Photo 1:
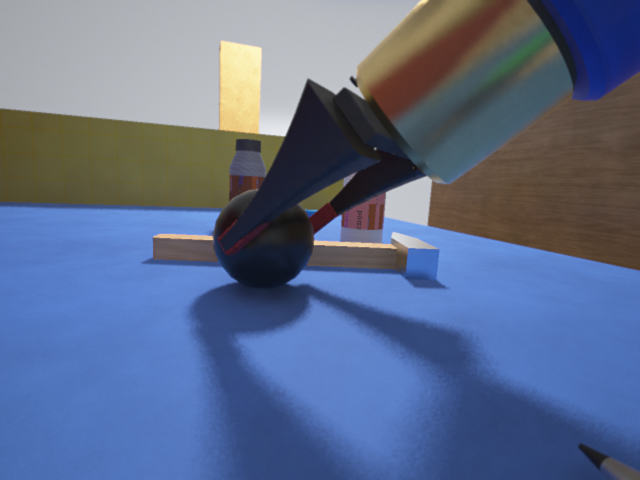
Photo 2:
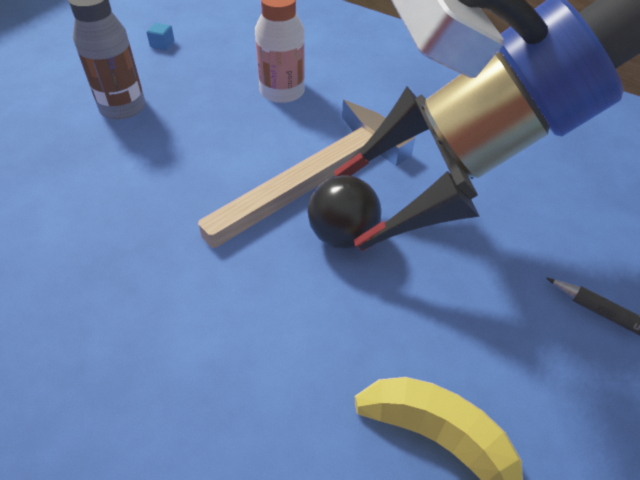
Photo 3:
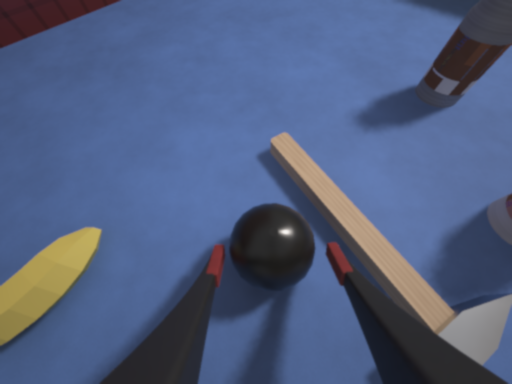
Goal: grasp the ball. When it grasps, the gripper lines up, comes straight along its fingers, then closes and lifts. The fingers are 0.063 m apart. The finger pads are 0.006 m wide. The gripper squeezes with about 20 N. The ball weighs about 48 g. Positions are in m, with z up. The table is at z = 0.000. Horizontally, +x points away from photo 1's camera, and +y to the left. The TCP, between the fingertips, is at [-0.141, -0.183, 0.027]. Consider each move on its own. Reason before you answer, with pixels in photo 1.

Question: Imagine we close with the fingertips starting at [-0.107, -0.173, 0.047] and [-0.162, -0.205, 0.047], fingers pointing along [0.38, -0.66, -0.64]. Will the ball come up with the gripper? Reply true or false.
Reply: Open fingertips: [264, 197] and [312, 204]
Their height above the table: 0.047 m
Way in: clear.
The fingers overlap it by 0.013 m from their tips.
They meet a corner or a slope.
That's too steep for friction to hold.
Answer: false

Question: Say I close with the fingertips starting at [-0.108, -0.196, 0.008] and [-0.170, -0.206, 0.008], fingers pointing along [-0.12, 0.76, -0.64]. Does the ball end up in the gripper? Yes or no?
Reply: Open fingertips: [298, 261] and [311, 291]
Their height above the table: 0.008 m
Way in: clear.
The fingers overlap it by 0.003 m from their tips.
They only catch its edge, so the first finger pushes it aside.
Answer: No

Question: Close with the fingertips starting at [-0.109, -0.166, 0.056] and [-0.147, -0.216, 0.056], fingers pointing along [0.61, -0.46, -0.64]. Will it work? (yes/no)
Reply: Open fingertips: [252, 183] and [336, 188]
Their height above the table: 0.056 m
Way in: clear.
Between the pads: nothing. They close 0.004 m to the side of it.
Answer: no

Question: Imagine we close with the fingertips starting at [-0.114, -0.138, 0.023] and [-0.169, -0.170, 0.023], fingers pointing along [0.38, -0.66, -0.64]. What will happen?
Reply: Open fingertips: [204, 234] and [234, 254]
Their height above the table: 0.023 m
Way in: clear.
The fingers overlap it by 0.008 m from their tips.
They only catch its edge, so the first finger pushes it aside.
Answer: A finger catches its edge, and pushes it aside.

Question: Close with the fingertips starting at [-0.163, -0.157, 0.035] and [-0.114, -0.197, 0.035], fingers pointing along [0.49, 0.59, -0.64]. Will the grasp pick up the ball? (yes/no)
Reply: Open fingertips: [211, 225] and [301, 219]
Their height above the table: 0.035 m
Way in: clear.
The fingers overlap it by 0.023 m from their tips.
Width at the pads: 0.051 m
Once gripped, the pads press on it about 15° from head-on.
Weight: about 48 g
Center of mass: [264, 238]
The pads can hold that.
Answer: yes
